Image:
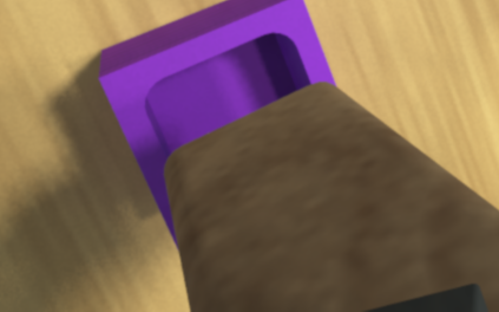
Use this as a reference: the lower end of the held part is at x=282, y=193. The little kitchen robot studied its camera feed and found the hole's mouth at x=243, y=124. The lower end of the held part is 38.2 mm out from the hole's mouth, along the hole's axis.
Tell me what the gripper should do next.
It's lined up and straight, so push it straight in.

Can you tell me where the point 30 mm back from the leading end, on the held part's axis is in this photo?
x=339, y=286

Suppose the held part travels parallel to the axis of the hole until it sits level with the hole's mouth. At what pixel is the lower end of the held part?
x=241, y=127
